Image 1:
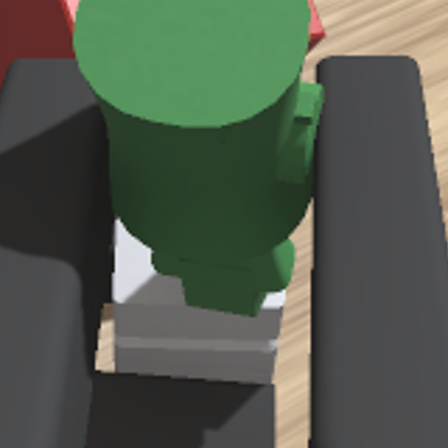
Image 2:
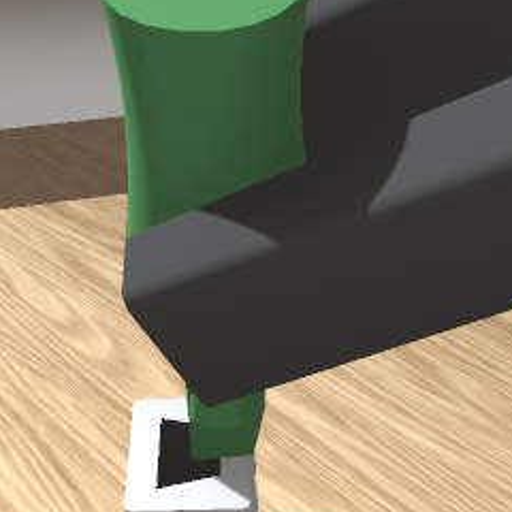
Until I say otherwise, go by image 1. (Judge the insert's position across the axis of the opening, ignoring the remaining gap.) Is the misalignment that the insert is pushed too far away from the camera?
No
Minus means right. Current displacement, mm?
-1.9 mm
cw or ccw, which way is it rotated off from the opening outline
cw
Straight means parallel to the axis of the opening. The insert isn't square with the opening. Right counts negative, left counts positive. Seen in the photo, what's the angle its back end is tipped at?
5°
